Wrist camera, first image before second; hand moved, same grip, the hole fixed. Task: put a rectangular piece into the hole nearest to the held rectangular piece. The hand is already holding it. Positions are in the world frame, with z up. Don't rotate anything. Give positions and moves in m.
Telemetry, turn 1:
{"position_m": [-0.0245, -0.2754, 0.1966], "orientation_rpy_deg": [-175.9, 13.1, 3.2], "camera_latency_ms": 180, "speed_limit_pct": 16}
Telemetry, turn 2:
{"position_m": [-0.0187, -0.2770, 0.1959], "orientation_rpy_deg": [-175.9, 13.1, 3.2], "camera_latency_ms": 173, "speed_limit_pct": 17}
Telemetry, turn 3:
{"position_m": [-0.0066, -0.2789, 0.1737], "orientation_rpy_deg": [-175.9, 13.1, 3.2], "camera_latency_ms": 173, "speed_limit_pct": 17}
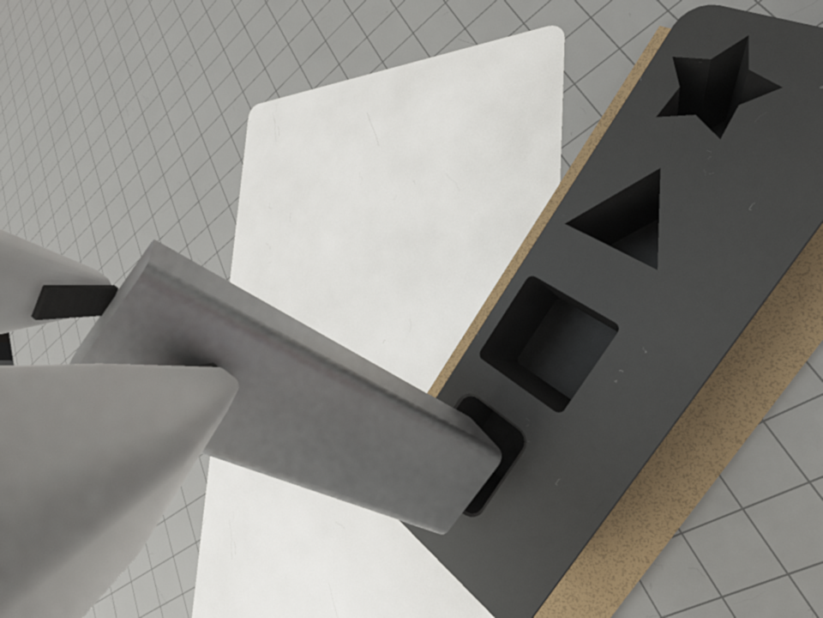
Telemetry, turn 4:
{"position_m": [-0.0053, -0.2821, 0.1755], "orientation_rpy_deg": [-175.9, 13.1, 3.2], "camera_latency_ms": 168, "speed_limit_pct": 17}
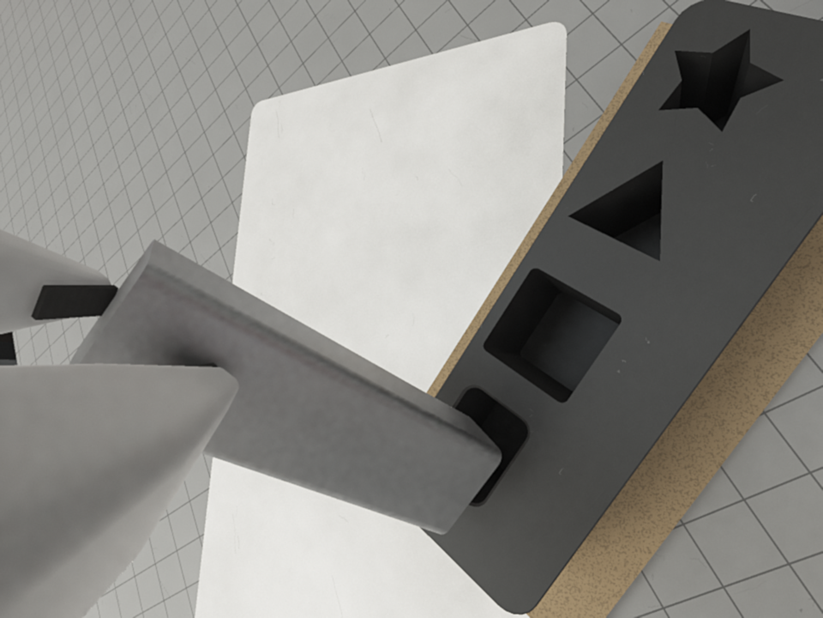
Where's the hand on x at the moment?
-0.0053 m
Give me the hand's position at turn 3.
[-0.0066, -0.2789, 0.1737]
